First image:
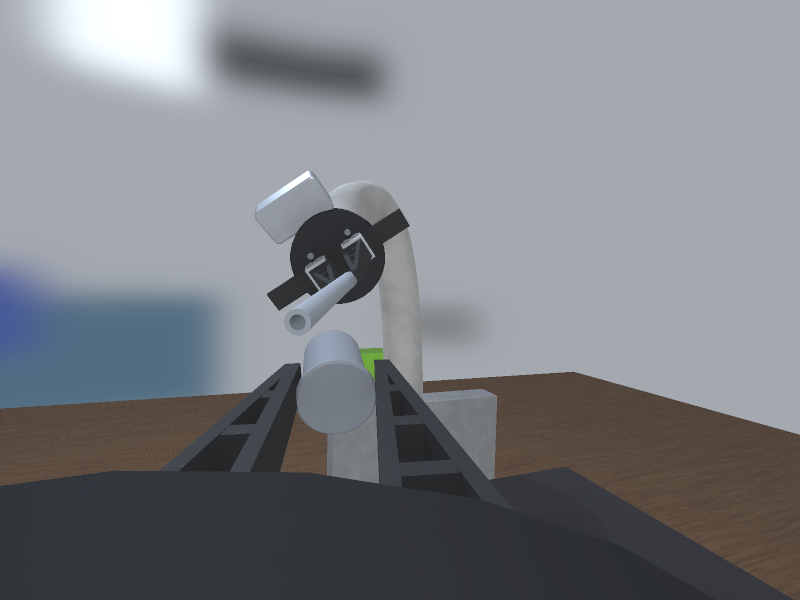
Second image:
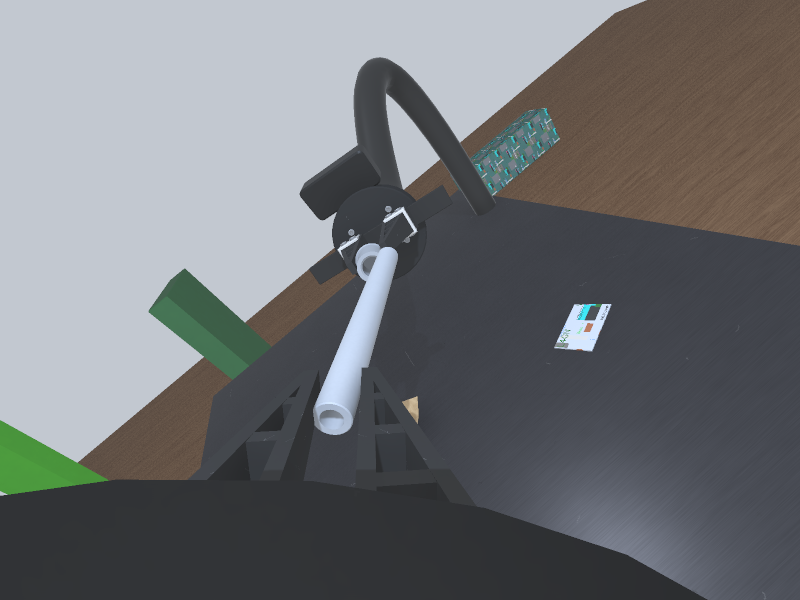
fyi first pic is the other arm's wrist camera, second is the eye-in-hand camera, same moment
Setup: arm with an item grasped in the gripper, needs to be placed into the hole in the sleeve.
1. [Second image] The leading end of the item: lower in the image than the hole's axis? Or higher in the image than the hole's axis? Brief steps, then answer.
Tip at (388, 256), hole at (372, 267)
Gap along the axis ≈ 24.0 mm
Pushed straight in, it lands at (385, 250)
Its miss has a component of 16.9 px toward the top of the picture
Scale that way ≈ 1.85 px/mm
Offset = 16.9 / 1.85 = 9.1 mm
Answer: Higher
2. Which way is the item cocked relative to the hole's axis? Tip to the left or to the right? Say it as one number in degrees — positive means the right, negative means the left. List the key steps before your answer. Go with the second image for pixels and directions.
Tip at (388, 256)
50 mm back along its center line: (372, 302)
If it were straight, that would be at (394, 276)
The difference has a component of 22.5 px to the left
At about 2.77 px/mm, that's 22.5 / 2.77 = 8.1 mm
Its back end leans asin(8.1 / 50) = 9° that way, so its tip points to the right
Answer: 9
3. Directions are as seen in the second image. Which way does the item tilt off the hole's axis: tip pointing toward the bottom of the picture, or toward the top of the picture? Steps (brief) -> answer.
Tip at (388, 256)
50 mm back along its center line: (372, 302)
If it were straight, that would be at (394, 276)
The difference has a component of 26.4 px toward the bottom of the picture
At about 2.7 px/mm, that's 26.4 / 2.7 = 9.8 mm
Its back end leans asin(9.8 / 50) = 11° that way, so its tip points toward the top of the picture
Answer: Up
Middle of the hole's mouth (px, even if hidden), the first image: (332, 356)
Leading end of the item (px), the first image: (297, 322)
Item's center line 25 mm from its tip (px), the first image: (315, 307)
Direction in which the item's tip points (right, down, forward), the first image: [-0.04, 0.19, -0.98]
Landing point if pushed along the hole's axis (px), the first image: (294, 347)
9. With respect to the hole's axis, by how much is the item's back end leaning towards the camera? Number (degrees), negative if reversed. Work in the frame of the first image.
-4
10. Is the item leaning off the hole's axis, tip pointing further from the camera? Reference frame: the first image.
No
